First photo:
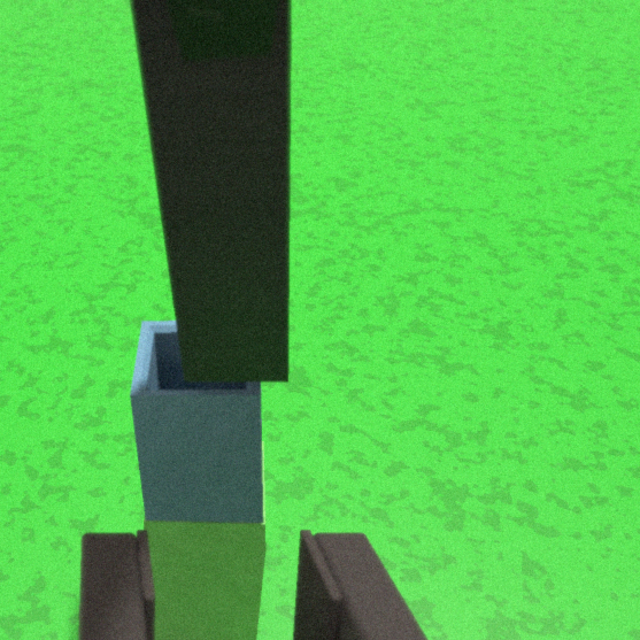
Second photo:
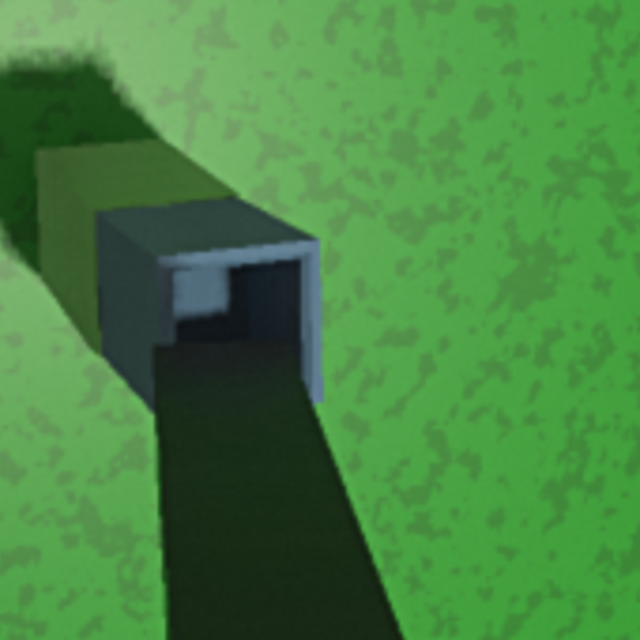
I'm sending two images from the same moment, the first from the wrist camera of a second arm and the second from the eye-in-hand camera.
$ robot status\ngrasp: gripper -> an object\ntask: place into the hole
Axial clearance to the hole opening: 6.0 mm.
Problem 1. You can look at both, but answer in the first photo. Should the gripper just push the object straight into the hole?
No. Tilt the object's back end 15° away from the camera, pivoting on its tip. Shift the object 5.9 mm left and 5.0 mm away from the camera. Then slide it straight in.
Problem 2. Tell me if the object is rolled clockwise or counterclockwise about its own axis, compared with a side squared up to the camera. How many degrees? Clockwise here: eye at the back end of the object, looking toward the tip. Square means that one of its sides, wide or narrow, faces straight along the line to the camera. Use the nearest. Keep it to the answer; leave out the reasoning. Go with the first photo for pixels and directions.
clockwise, 4°
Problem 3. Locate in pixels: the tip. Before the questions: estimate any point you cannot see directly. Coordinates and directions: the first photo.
(236, 341)
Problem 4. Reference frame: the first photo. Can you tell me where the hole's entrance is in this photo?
(197, 355)
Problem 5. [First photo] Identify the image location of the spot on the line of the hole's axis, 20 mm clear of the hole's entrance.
(189, 243)
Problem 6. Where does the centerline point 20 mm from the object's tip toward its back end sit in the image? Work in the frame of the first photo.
(230, 245)
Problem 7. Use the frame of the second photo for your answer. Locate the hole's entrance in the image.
(241, 331)
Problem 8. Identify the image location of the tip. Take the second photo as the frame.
(221, 406)
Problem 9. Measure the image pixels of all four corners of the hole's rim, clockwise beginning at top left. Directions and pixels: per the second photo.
(174, 273), (303, 259), (305, 387), (180, 404)
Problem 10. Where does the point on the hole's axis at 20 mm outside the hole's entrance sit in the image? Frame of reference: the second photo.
(311, 385)
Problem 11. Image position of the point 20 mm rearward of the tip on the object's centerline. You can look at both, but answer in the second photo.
(235, 476)
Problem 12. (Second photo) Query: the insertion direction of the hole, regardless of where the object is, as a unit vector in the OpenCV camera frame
[-0.25, -0.18, 0.95]
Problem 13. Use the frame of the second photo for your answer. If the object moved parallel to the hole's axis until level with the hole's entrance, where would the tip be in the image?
(204, 390)
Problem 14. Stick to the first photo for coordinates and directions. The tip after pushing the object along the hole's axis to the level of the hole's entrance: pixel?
(237, 373)
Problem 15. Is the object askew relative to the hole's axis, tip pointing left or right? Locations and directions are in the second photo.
right
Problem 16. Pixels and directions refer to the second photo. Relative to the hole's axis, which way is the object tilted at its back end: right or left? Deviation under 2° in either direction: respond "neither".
left
